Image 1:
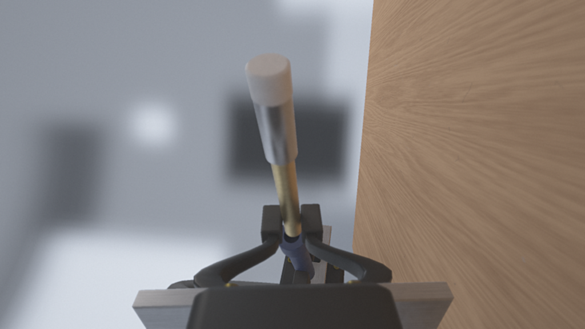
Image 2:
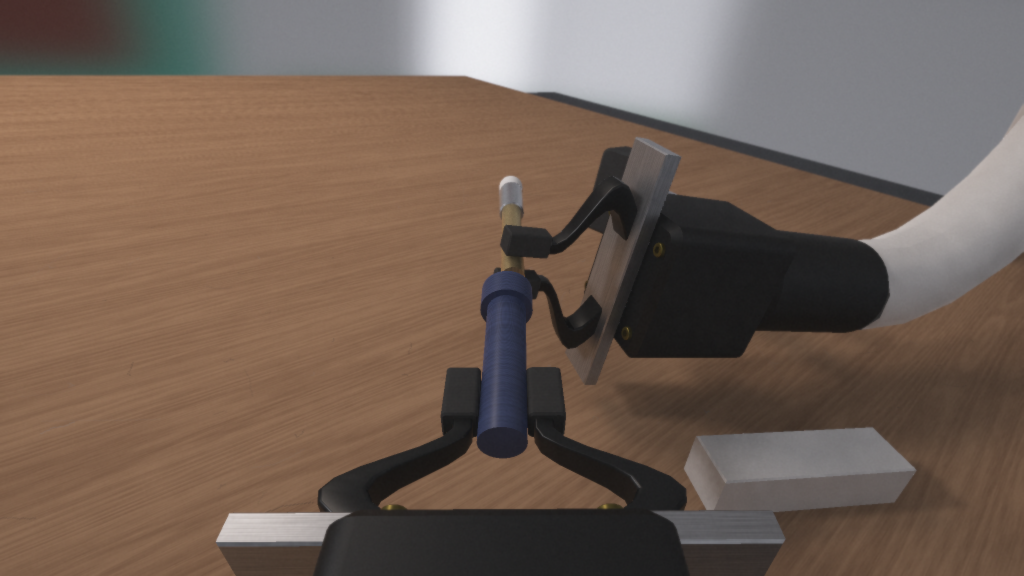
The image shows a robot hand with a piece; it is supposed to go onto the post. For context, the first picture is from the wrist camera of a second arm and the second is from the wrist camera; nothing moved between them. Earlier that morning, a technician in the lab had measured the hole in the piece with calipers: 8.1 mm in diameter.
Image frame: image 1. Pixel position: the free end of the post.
(293, 228)
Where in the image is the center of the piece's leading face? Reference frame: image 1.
(291, 235)
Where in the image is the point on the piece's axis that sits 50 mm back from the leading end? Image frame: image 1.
(305, 269)
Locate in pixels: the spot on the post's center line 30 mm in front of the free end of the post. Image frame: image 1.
(297, 254)
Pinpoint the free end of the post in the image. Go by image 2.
(512, 277)
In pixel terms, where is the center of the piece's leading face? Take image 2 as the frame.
(507, 290)
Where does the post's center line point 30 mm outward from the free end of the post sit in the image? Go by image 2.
(514, 331)
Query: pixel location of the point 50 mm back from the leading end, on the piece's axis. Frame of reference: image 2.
(502, 422)
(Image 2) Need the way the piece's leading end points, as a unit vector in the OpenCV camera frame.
[0.01, -0.60, 0.80]
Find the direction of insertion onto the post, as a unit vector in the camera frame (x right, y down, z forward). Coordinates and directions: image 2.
[-0.01, -0.52, 0.85]
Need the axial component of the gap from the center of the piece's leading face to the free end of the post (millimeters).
12 mm
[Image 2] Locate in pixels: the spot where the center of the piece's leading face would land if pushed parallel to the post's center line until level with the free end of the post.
(507, 271)
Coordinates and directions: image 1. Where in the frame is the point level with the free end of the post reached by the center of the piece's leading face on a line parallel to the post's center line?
(289, 224)
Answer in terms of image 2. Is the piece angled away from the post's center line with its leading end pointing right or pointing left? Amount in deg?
Right, 1.3 degrees
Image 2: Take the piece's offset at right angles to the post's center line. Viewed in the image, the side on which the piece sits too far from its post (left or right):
Left
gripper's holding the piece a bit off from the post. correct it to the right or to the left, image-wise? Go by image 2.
to the right
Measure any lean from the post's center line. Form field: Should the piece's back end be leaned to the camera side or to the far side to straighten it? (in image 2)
The back end should be leaned 5.2° to the camera side.
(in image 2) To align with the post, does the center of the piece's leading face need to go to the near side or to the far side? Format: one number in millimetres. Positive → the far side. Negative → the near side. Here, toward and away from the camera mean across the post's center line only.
+2
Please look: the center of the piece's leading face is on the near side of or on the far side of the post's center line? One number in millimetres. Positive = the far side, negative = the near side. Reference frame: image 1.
+3
